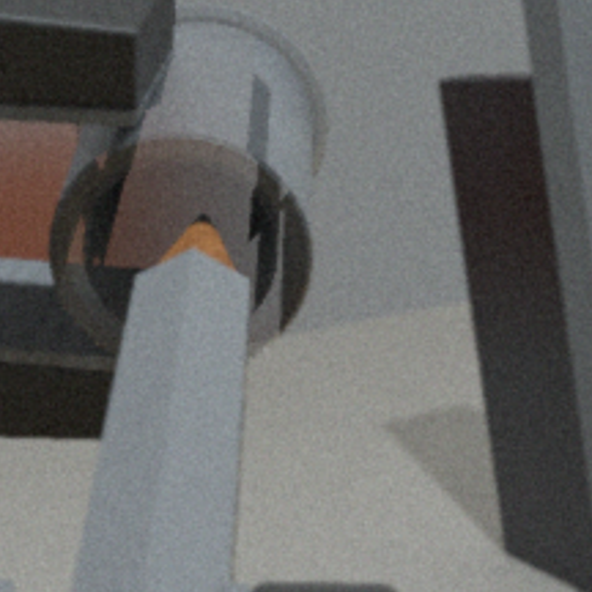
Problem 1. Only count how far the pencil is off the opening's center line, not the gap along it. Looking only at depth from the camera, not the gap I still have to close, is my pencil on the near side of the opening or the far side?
It's on the near side.
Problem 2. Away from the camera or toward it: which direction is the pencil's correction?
Away from the camera.
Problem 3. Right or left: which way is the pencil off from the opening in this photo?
It's off to the right.
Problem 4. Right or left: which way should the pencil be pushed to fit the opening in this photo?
It should be pushed to the left.
